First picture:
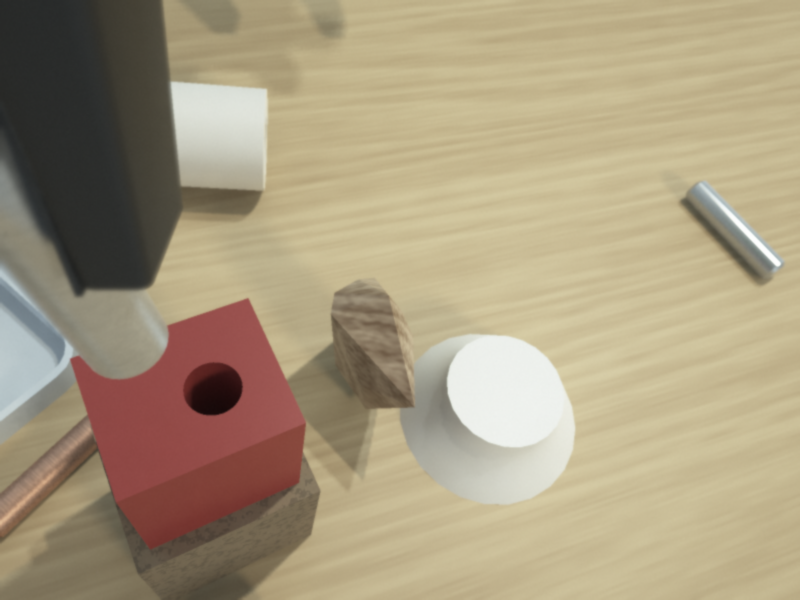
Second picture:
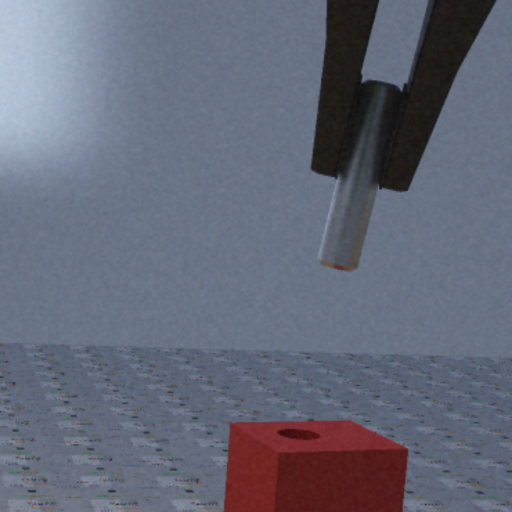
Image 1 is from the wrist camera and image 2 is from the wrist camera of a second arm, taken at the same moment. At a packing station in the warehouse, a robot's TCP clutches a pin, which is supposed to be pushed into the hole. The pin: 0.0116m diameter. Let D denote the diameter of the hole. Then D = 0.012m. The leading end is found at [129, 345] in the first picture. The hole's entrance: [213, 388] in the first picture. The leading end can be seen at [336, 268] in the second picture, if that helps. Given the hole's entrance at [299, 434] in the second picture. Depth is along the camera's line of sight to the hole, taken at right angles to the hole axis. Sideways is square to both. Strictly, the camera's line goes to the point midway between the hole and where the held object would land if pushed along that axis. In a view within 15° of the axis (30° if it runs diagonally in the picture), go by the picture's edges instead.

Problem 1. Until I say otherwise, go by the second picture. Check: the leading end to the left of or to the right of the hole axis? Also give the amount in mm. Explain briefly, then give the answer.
Leading end at [336, 268], hole at [299, 434]
Gap along the axis ≈ 45.6 mm
Pushed straight in, it lands at [322, 425]
Its miss has a component of 22.9 px right
Scale that way ≈ 3.58 px/mm
Offset = 22.9 / 3.58 = 6.4 mm
Answer: right, 6.4 mm

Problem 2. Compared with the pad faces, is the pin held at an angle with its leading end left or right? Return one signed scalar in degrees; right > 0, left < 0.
0

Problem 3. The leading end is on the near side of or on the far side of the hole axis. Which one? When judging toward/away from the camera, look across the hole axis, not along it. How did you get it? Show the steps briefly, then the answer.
The second picture: leading end at [336, 268], hole at [299, 434]
The first picture: leading end at [129, 345], hole at [213, 388]
Let g be the gap along the axis, d the offset away from the second picture's camera, and s the offset to the right in the second picture
s ≈ 6.4 mm
In the second picture it looks 47.5 mm out along the axis: 0.97 g + 0.23 d = 47.5
In the first picture it looks 8.2 mm out along the axis: 0.4 g - 0.87 d + 0.27 s = 8.2
Solving: g = 45.7 mm, d = 13.6 mm
Answer: far side

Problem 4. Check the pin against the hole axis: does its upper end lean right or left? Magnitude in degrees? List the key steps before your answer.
Leading end at [336, 268]
50 mm back along its center line: [380, 91]
If it were straight, that would be at [352, 87]
The difference has a component of 28.6 px right
At about 3.68 px/mm, that's 28.6 / 3.68 = 7.8 mm
Its upper end leans asin(7.8 / 50) = 9° that way, so its leading end points left
Answer: right, 9°
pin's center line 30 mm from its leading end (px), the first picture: [33, 217]
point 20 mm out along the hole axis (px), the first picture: [205, 344]
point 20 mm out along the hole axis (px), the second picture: [304, 363]
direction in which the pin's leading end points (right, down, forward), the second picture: [-0.22, 0.96, 0.15]
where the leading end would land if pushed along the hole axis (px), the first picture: [169, 449]
